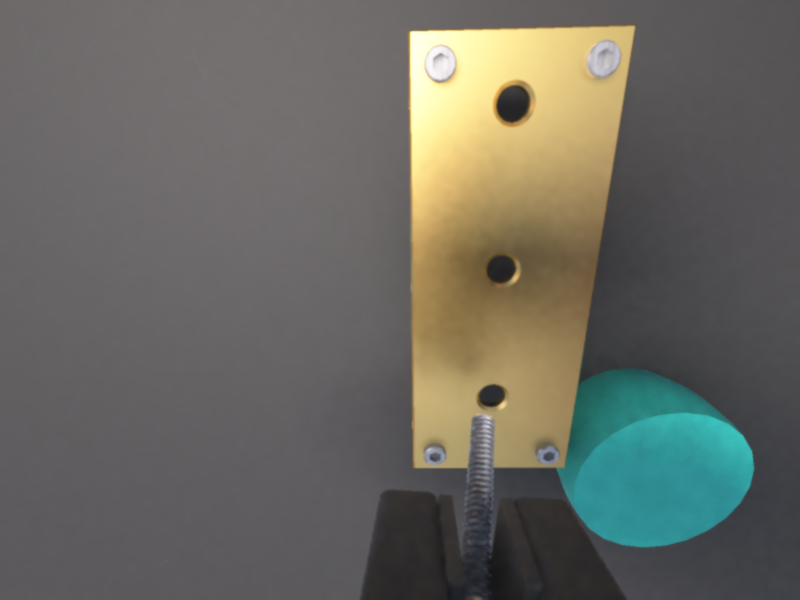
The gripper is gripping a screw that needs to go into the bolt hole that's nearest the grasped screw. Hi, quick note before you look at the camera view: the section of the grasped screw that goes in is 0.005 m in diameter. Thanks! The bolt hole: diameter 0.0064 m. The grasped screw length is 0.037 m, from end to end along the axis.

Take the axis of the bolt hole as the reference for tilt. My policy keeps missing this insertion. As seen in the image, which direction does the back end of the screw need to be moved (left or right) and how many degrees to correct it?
Right, 15 degrees

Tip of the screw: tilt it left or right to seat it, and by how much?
Left by 15°

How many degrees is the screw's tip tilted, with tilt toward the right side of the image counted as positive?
15°

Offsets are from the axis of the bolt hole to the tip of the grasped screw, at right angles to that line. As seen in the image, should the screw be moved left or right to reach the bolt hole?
Right

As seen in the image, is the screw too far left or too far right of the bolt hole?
Too far left

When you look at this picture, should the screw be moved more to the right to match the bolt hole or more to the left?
right

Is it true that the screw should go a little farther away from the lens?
Yes

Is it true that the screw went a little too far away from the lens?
No

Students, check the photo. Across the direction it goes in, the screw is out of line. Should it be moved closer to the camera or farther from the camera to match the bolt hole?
Farther

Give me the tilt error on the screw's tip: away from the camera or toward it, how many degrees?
Toward the camera, 10°

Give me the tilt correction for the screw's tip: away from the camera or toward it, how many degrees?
Away from the camera, 10°

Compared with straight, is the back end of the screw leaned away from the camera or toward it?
Away from the camera
